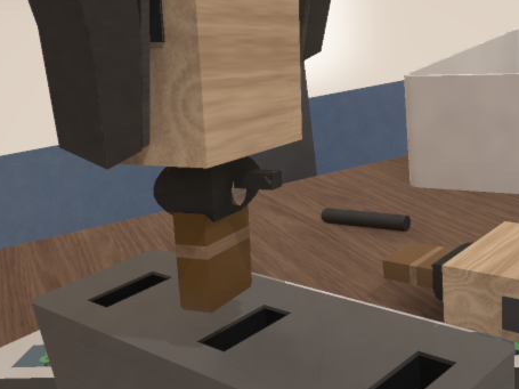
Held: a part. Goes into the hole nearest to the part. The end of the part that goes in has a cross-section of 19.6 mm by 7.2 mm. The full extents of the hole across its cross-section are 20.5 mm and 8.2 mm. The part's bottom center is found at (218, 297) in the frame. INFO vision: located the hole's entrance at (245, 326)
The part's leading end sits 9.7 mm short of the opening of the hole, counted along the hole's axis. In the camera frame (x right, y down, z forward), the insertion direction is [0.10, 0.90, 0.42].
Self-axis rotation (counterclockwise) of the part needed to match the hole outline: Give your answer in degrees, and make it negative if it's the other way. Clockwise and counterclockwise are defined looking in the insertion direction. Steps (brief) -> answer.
Across its bottom, its midline runs from (204, 296) to (232, 299)
Matched to the hole, that would run from (208, 294) to (228, 301)
So it's rolled about 21° counterclockwise
=> -21
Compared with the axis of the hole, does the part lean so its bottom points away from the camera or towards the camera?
Towards
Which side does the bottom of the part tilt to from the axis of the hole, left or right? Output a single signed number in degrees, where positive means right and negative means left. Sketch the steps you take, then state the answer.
Bottom at (218, 297)
50 mm back along its center line: (202, 59)
If it were straight, that would be at (175, 63)
The difference has a component of 27.4 px right
At about 5.16 px/mm, that's 27.4 / 5.16 = 5.3 mm
Its upper end leans asin(5.3 / 50) = 6° that way, so its bottom points left
=> -6
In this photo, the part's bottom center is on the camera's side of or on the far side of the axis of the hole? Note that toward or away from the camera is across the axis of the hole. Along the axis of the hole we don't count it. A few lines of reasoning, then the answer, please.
Bottom at (218, 297), hole at (245, 326)
Gap along the axis ≈ 9.7 mm
Pushed straight in, it lands at (225, 336)
Its miss has a component of 5.8 px towards the camera
Scale that way ≈ 1.94 px/mm
Offset = 5.8 / 1.94 = 3.0 mm
=> Camera's side
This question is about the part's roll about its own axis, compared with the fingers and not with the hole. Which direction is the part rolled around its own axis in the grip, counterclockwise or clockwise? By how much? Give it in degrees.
Counterclockwise, 9 degrees
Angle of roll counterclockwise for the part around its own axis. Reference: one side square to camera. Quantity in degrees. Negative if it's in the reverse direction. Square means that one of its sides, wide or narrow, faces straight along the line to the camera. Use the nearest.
-30
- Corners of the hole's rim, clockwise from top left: (200, 341), (264, 305), (288, 313), (224, 350)
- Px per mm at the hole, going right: 4.3
